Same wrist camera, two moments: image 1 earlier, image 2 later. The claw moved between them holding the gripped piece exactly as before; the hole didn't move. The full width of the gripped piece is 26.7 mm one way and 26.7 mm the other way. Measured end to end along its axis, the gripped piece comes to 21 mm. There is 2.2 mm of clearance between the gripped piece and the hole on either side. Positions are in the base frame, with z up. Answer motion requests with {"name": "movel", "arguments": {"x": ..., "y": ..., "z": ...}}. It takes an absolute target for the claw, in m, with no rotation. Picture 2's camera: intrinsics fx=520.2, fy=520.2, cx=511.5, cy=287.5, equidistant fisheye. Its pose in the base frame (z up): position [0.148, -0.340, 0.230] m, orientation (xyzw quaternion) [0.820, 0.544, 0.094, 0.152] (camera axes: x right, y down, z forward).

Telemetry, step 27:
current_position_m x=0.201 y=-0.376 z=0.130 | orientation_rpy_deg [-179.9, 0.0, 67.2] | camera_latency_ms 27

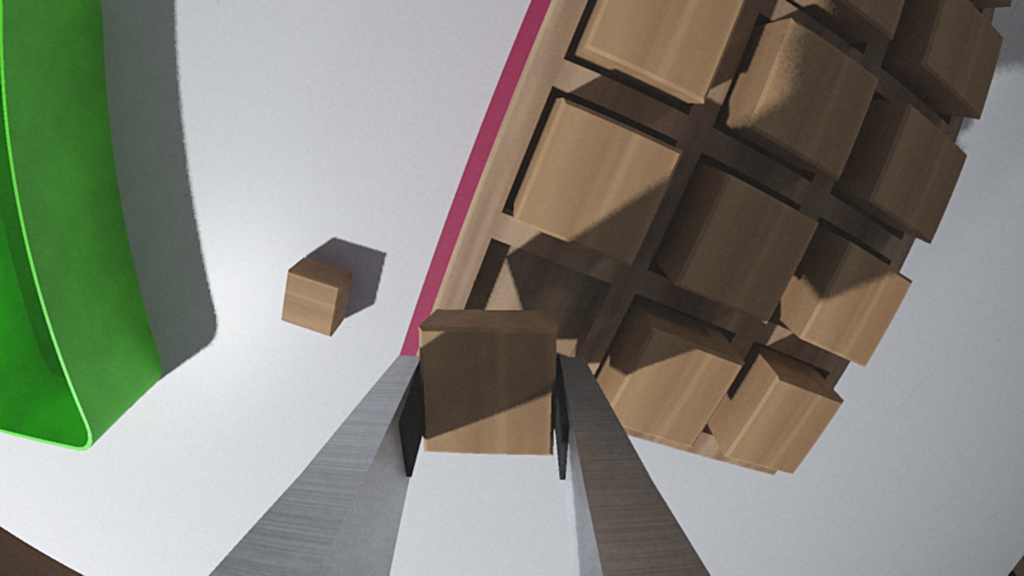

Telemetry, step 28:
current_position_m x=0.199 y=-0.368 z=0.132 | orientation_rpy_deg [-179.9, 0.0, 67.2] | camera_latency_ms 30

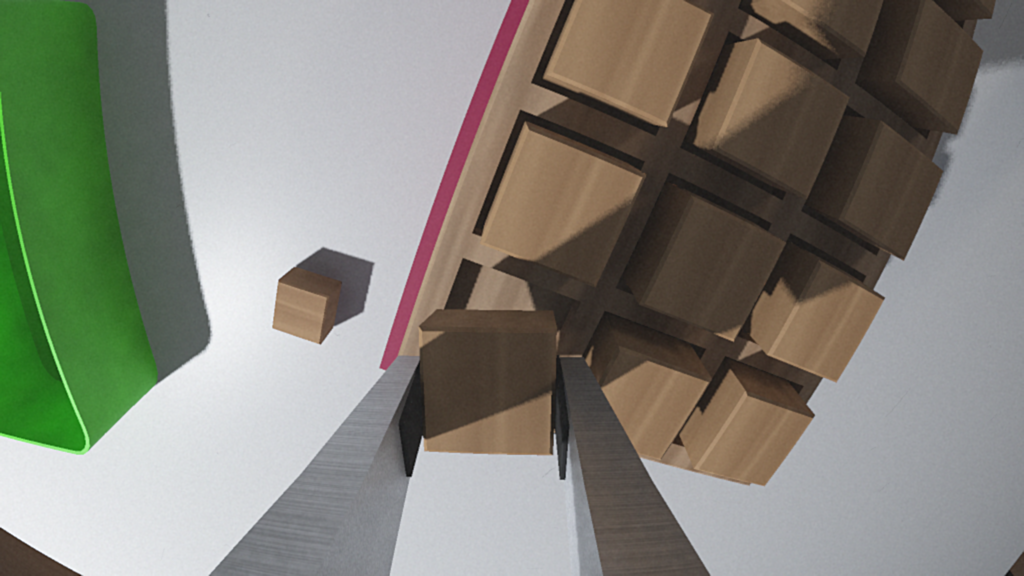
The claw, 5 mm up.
{"name": "movel", "arguments": {"x": 0.199, "y": -0.368, "z": 0.137}}
